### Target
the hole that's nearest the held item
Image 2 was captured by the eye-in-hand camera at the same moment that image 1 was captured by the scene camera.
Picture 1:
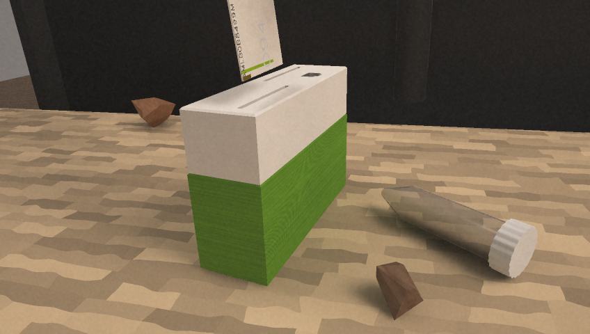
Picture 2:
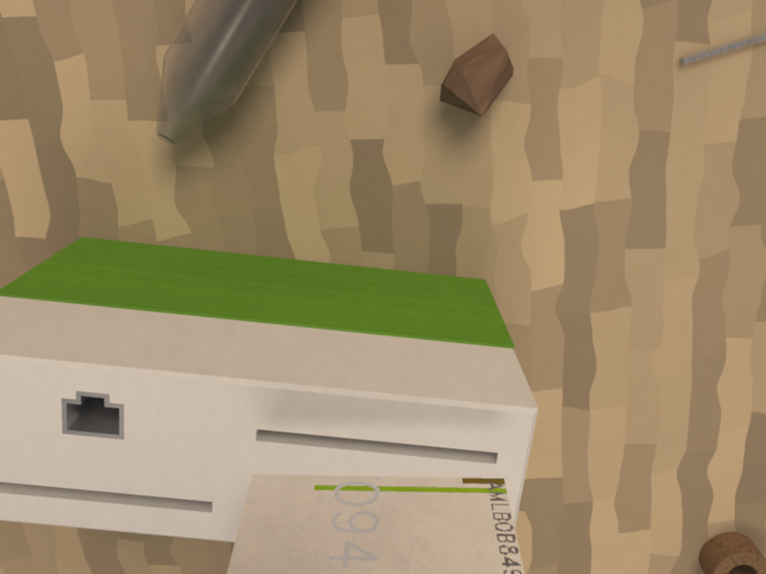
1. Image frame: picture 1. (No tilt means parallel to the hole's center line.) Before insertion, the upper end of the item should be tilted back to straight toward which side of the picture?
Right

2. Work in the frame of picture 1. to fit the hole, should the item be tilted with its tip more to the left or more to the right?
left

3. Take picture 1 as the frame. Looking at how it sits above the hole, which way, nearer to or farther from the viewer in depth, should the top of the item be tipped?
Toward the viewer
